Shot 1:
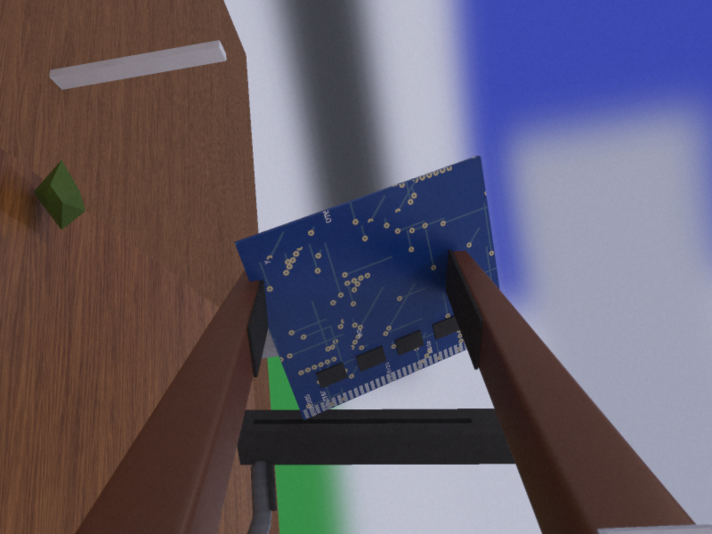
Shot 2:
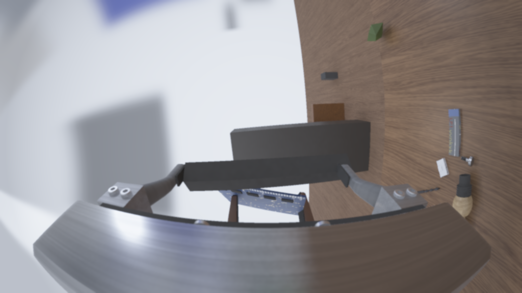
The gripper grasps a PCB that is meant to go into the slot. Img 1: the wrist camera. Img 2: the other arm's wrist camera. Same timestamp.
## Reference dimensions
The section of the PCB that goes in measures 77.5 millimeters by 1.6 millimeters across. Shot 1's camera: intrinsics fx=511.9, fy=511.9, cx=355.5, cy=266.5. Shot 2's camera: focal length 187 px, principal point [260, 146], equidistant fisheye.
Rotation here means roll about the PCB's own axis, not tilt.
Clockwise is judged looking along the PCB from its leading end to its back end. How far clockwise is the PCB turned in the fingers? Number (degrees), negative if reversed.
17
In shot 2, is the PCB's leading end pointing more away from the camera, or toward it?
toward
